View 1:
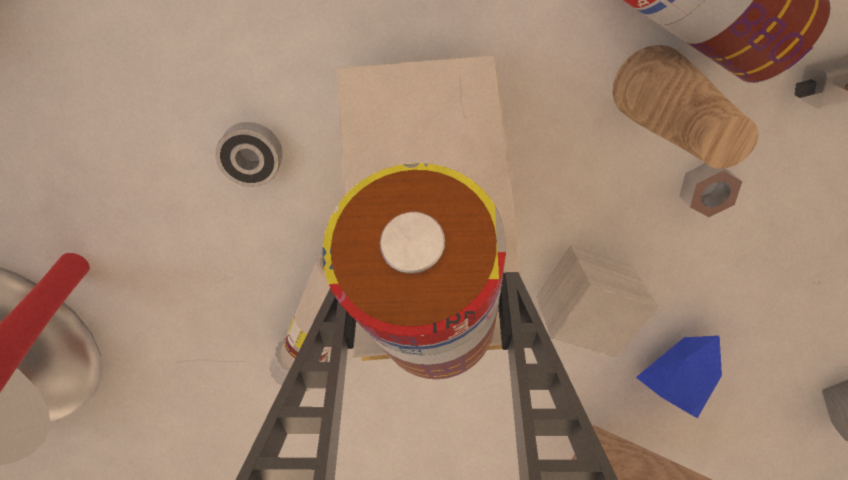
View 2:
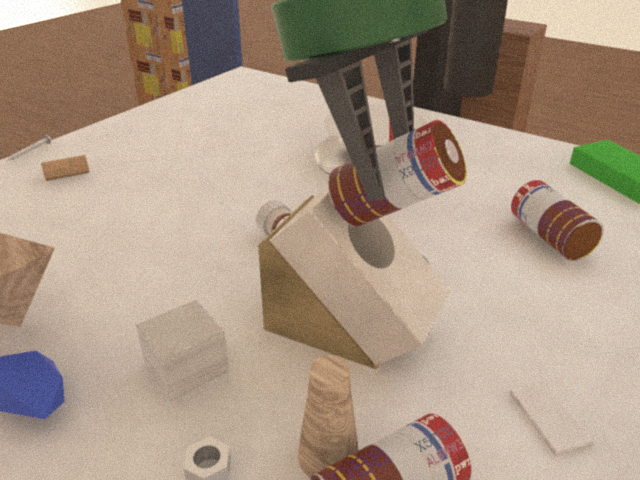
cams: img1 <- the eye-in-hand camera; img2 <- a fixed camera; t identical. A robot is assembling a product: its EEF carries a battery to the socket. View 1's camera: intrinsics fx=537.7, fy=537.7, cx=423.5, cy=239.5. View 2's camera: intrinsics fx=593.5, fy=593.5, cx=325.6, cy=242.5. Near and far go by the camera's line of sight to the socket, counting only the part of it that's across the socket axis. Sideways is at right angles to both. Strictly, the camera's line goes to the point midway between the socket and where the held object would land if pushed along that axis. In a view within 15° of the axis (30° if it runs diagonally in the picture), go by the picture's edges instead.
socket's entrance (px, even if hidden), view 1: (436,233)
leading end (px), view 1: (436,319)
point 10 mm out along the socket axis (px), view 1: (437,226)
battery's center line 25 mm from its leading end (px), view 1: (429,296)
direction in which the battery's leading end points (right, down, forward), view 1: [0.09, 0.36, 0.93]
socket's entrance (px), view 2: (371,239)
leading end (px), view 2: (347,197)
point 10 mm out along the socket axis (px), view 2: (385,231)
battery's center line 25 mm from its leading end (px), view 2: (386,179)
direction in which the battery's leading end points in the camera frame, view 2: [-0.77, 0.30, 0.56]
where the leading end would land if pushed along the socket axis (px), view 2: (343,200)
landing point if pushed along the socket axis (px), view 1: (436,320)
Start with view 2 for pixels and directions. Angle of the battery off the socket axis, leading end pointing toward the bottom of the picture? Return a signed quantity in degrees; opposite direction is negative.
-10
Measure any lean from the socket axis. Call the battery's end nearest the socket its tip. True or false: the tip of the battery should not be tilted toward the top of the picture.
True
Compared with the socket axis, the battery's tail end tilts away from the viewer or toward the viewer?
away
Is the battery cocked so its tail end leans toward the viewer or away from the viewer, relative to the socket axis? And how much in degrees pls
away, 6 degrees
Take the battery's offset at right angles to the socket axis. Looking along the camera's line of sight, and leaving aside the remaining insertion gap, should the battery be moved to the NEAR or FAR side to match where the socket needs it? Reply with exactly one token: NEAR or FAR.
FAR
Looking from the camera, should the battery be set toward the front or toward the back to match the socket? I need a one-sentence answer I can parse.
It should be set toward the back.
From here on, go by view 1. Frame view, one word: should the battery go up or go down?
up
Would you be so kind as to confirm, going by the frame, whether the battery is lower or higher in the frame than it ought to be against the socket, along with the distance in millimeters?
Lower, 25.7 mm
